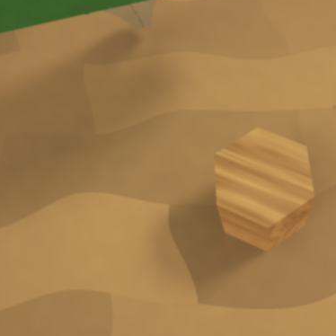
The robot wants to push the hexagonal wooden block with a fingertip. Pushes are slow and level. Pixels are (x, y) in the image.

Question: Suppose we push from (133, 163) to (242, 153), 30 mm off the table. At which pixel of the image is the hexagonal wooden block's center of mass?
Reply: (262, 192)

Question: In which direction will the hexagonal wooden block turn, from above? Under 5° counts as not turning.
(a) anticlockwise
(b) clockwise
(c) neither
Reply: b
